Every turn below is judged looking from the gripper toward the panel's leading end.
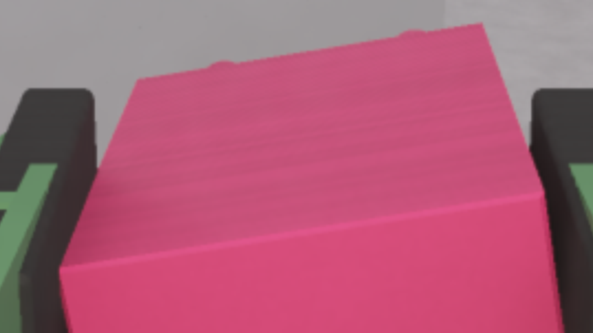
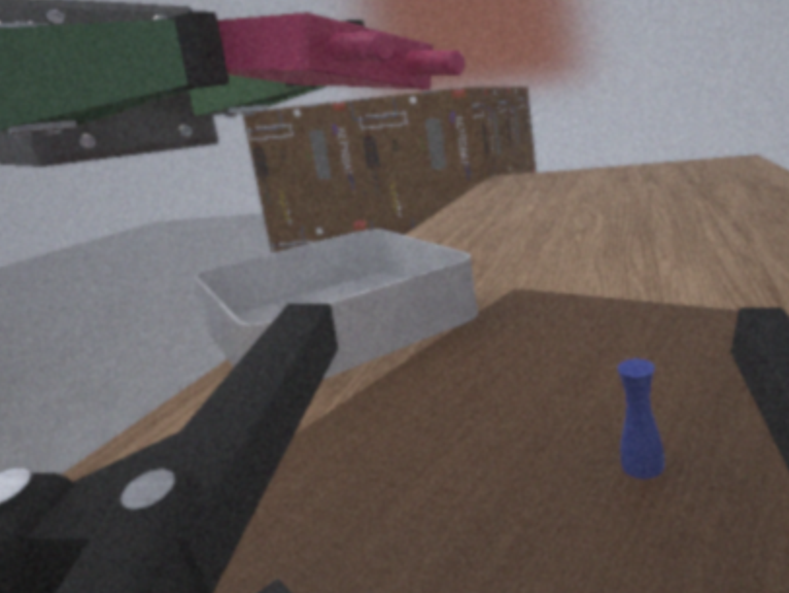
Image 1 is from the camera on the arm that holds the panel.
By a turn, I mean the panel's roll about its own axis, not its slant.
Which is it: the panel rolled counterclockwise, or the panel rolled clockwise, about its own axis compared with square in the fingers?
counterclockwise
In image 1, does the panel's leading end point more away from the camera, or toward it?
away
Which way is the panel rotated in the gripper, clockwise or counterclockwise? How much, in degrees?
counterclockwise, 10°
